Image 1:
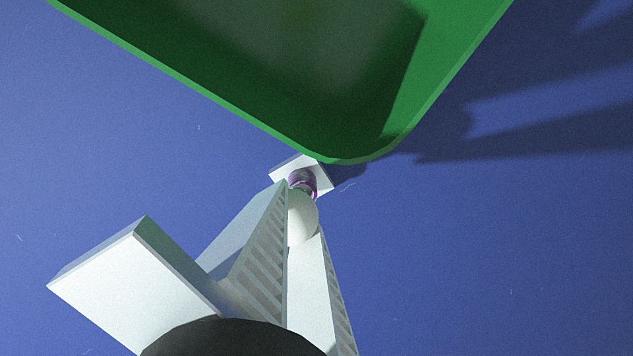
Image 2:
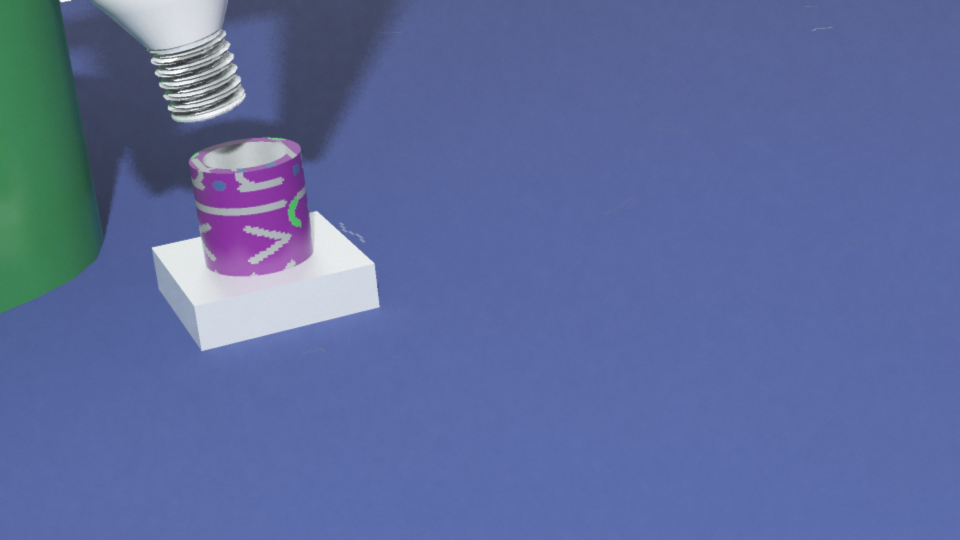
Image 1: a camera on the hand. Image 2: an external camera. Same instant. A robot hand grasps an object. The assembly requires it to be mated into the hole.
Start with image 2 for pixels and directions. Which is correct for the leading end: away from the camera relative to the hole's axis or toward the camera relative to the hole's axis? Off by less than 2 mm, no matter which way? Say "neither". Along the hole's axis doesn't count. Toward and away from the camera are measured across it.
neither

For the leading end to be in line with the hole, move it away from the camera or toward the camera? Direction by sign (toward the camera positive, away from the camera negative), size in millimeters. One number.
-1.4

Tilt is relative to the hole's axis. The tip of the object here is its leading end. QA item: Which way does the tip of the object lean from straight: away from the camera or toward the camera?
The tip leans 2° away from the camera.

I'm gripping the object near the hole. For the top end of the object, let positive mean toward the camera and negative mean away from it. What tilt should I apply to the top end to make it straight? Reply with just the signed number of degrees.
-2

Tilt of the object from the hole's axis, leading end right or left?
Right

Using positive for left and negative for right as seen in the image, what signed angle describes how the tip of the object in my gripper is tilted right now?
-10°
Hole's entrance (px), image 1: (301, 194)
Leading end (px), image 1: (296, 196)
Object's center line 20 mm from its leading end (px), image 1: (292, 211)
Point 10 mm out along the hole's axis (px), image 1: (301, 203)
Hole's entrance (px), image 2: (245, 155)
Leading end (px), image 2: (209, 108)
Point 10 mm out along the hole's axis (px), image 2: (235, 92)
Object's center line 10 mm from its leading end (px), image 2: (188, 46)
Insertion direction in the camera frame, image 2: [0.08, 0.92, 0.38]
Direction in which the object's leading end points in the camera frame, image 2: [0.24, 0.87, 0.43]
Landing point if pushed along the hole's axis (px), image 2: (217, 161)
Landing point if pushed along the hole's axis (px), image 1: (296, 189)
